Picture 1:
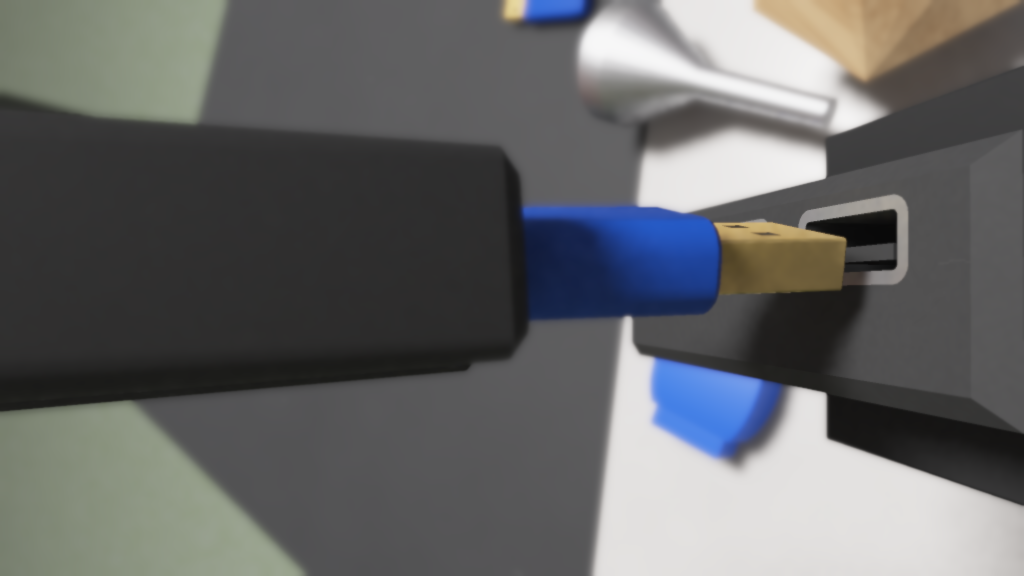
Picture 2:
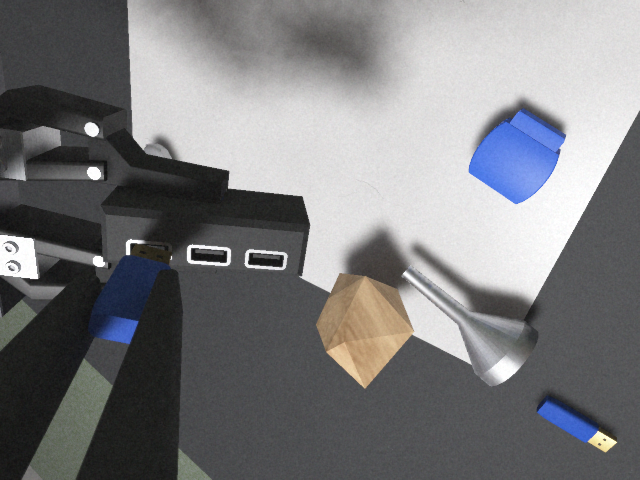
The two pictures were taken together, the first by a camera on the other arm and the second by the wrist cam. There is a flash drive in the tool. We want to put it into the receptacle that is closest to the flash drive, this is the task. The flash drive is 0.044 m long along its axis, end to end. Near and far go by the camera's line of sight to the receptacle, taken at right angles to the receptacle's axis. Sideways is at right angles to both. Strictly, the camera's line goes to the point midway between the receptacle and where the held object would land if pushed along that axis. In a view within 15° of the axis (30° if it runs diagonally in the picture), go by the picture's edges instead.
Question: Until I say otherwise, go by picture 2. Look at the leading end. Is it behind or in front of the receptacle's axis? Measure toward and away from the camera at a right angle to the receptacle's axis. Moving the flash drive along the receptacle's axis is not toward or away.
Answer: in front
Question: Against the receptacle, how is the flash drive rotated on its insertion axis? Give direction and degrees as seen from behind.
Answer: Clockwise 12°
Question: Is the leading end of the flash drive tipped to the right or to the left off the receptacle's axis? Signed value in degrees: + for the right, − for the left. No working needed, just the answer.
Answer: 0
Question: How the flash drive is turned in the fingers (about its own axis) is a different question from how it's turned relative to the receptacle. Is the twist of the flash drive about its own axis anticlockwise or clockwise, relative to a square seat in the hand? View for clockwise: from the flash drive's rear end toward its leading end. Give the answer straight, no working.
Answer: clockwise
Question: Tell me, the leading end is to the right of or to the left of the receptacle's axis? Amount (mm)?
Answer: 1 mm right
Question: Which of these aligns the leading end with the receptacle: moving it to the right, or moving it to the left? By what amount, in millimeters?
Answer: 1 mm left
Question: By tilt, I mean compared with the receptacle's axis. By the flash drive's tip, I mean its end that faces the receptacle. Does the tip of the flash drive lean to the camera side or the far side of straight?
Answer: It leans to the far side, by 2°.
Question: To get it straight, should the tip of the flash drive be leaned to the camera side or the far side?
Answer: Lean it 2° to the camera side.
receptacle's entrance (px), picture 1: [847, 244]
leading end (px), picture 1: [805, 253]
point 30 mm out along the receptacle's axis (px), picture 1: [523, 236]
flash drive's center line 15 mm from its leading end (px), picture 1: [650, 257]
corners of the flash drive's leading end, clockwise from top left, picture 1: [771, 222], [849, 238], [843, 291], [768, 267]
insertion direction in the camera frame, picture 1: [0.97, 0.01, 0.23]
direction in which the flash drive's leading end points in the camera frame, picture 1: [0.98, -0.03, 0.21]
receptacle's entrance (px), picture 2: [149, 250]
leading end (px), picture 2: [153, 253]
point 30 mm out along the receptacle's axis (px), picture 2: [126, 298]
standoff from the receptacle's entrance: 3 mm
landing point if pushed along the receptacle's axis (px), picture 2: [155, 249]
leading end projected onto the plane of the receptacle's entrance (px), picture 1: [834, 254]
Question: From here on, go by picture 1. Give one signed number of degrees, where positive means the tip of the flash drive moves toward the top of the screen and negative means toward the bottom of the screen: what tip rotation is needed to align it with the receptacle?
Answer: -2
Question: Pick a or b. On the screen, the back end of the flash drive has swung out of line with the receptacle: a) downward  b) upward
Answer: a
